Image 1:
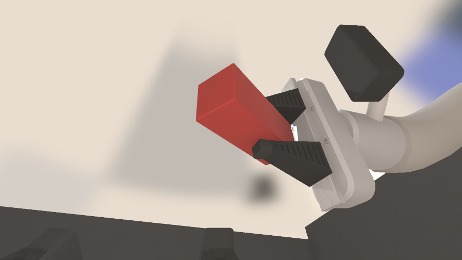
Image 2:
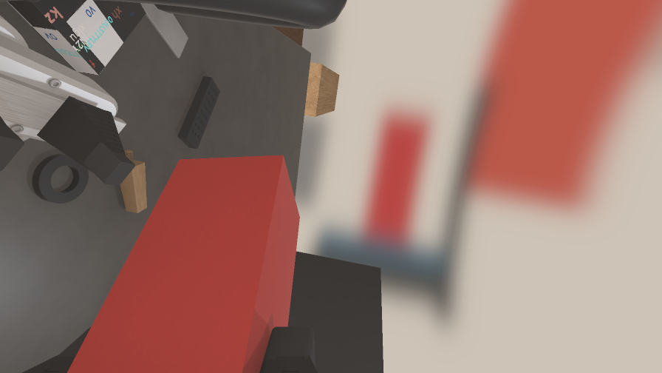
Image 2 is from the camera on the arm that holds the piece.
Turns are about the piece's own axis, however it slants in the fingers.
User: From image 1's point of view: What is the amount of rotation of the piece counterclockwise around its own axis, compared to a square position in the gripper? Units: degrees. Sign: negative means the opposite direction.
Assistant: -3.5
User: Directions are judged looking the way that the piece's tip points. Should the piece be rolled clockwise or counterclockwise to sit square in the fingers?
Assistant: clockwise
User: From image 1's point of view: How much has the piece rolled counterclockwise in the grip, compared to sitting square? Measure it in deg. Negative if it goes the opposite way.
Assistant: -3.5
